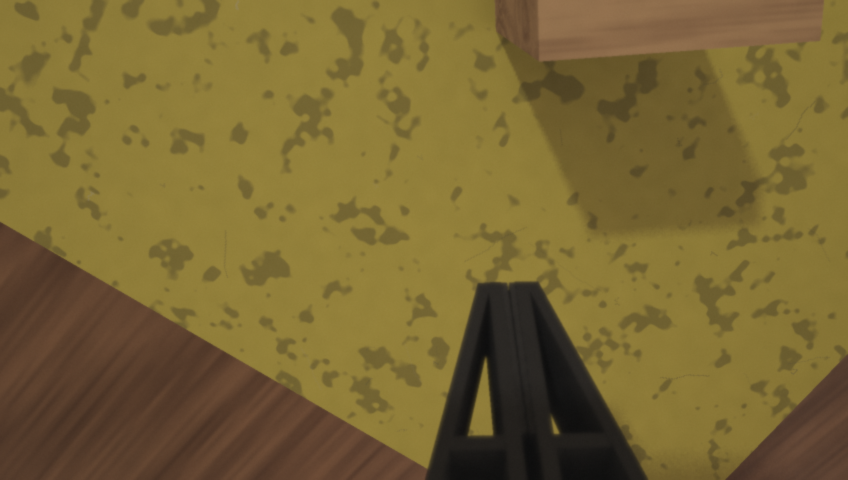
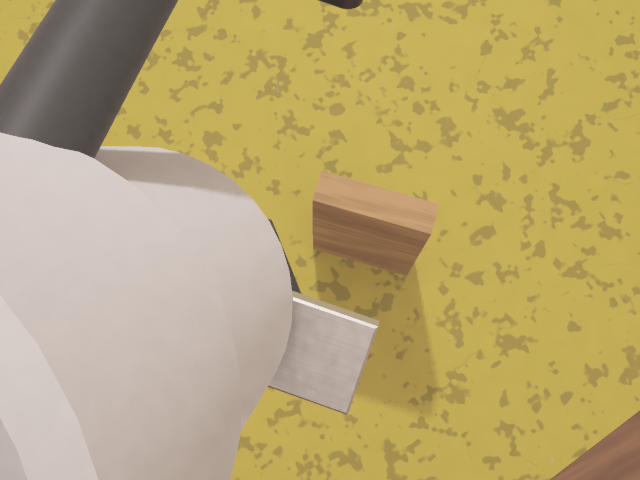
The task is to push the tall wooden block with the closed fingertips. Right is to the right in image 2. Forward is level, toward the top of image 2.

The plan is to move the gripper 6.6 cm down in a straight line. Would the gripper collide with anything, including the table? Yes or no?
No
